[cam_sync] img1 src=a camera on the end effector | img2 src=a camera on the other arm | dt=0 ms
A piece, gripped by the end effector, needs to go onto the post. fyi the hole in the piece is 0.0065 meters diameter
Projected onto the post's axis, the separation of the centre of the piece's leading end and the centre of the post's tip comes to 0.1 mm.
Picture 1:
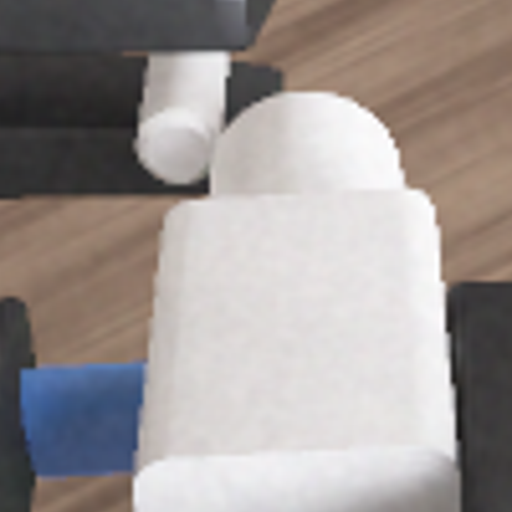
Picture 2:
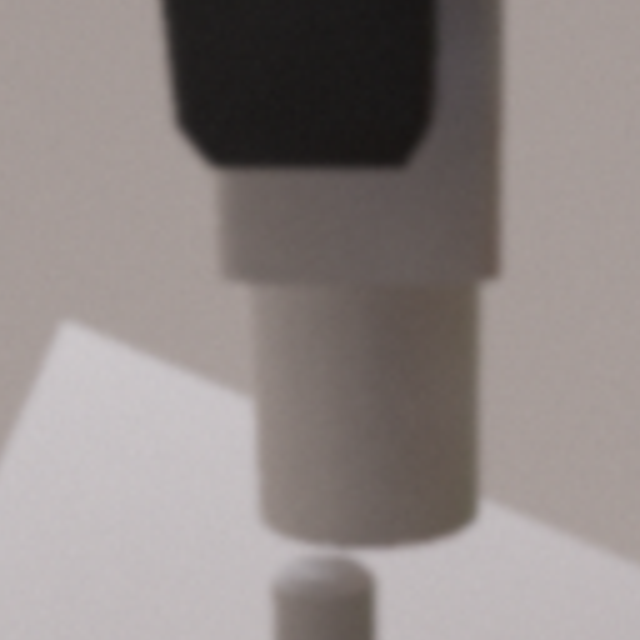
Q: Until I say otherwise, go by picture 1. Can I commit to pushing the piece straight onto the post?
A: No. Shift the piece 9.1 mm left and 1.0 mm toward the camera. Then guide it straight on.
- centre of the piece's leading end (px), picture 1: (305, 174)
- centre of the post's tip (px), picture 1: (178, 152)
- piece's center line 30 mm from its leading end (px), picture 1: (304, 436)
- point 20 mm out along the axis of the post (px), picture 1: (160, 314)
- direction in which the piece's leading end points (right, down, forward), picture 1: [0.00, -0.61, 0.79]
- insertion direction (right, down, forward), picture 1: [0.00, -0.61, 0.79]
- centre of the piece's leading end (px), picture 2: (369, 516)
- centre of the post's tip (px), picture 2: (323, 566)
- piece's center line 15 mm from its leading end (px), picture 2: (364, 263)
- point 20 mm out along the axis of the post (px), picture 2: (311, 197)
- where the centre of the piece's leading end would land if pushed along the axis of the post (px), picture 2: (369, 519)
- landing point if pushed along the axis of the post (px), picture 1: (305, 172)

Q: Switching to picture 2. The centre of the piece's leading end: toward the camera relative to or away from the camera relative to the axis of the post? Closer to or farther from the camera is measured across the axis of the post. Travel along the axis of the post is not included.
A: away

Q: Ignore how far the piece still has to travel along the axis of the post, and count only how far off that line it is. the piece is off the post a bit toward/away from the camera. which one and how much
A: away, 8.7 mm
